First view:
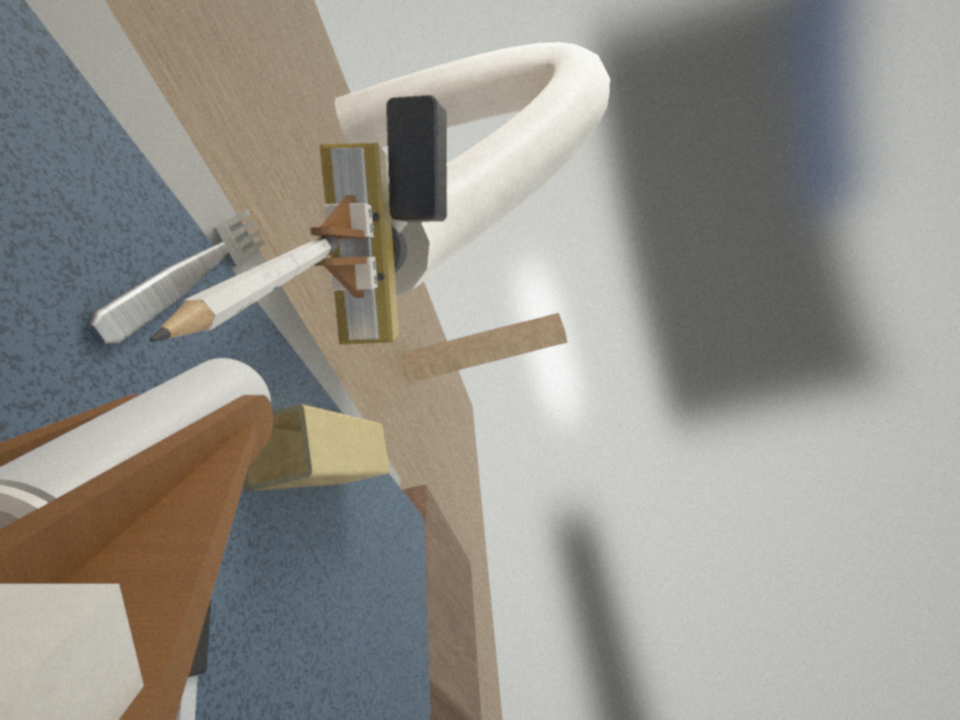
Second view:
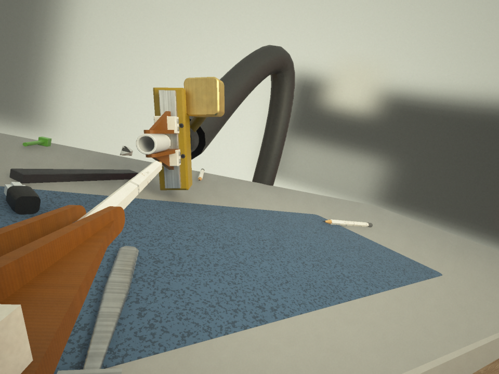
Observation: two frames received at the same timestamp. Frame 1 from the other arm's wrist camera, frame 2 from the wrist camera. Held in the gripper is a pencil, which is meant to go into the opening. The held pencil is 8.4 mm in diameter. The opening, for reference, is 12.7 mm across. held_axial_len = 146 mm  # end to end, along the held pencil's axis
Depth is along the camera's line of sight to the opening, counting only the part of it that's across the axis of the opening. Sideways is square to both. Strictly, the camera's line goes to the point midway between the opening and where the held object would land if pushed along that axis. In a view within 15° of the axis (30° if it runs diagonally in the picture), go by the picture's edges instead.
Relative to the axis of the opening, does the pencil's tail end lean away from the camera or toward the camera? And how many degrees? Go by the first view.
away, 1°

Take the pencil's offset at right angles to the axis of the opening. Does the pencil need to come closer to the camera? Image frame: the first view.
Yes.

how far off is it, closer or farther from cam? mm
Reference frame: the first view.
farther, 7.8 mm

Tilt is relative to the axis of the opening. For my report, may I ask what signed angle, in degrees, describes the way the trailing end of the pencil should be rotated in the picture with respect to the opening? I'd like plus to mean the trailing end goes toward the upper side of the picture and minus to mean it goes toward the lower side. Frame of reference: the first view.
-6°

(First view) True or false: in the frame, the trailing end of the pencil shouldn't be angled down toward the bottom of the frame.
False
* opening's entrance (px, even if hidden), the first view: [229, 398]
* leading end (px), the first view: [151, 340]
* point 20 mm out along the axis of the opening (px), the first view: [271, 368]
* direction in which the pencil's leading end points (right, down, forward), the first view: [0.05, 0.35, -0.94]
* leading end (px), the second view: [161, 162]
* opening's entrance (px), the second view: [146, 144]
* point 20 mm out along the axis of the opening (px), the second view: [137, 145]
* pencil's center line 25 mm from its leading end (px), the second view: [154, 168]
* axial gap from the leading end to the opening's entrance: 1.8 mm
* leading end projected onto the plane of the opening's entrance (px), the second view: [161, 162]
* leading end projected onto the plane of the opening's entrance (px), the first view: [145, 342]

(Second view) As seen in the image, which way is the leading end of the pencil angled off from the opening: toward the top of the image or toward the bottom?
top

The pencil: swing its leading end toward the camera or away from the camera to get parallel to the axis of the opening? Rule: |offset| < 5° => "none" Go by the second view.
none

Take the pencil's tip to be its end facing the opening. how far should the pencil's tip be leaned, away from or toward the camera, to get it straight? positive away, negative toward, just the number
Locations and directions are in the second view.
-4°
